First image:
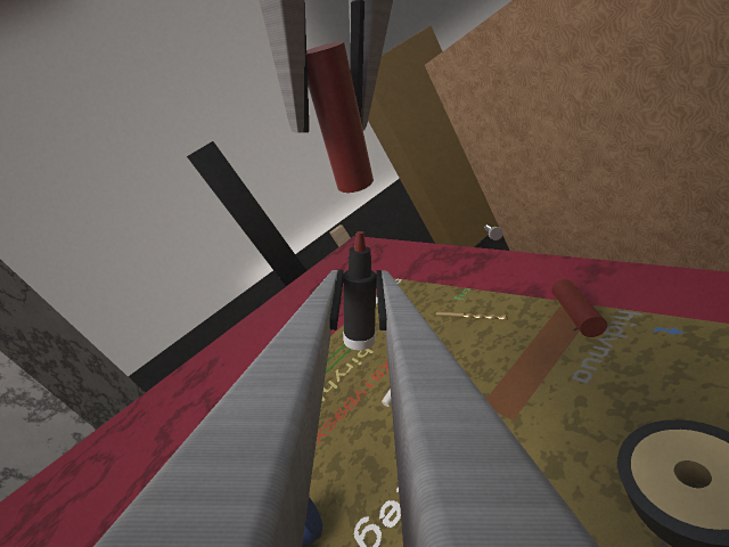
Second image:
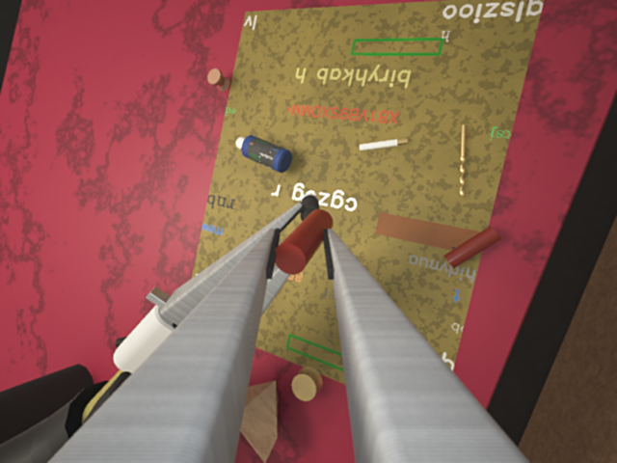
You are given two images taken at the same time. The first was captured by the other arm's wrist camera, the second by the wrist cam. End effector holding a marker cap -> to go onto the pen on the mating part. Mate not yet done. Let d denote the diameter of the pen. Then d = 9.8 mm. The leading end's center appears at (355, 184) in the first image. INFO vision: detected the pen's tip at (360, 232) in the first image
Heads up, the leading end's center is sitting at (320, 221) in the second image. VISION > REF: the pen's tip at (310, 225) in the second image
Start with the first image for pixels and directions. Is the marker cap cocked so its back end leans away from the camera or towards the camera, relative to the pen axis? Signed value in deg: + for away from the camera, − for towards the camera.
-14
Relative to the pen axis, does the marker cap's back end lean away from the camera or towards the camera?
Towards
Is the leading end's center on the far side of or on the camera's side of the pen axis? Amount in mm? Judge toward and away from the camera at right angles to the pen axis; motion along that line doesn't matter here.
Far side, 9.8 mm
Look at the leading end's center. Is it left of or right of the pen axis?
Left
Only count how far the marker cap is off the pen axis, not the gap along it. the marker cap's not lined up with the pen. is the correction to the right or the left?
to the right
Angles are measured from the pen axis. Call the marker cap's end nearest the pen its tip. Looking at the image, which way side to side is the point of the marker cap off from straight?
Right
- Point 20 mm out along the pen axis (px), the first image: (360, 181)
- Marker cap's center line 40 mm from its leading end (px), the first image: (327, 73)
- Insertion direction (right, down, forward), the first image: [-0.01, 0.90, 0.43]
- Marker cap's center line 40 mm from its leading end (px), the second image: (295, 252)
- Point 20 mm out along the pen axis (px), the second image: (311, 237)
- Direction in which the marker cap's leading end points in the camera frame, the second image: [0.32, -0.37, 0.87]
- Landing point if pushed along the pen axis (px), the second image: (319, 212)
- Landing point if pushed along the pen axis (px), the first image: (355, 225)
